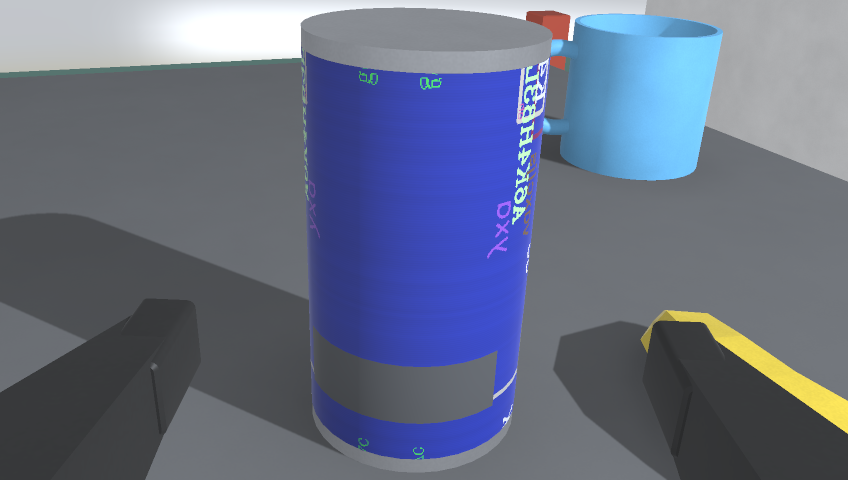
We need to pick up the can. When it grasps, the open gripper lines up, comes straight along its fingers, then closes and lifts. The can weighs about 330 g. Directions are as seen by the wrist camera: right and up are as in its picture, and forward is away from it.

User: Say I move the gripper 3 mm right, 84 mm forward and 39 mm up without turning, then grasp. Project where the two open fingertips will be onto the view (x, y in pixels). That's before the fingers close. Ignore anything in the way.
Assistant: (308, 137) and (560, 147)

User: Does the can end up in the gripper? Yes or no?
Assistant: No
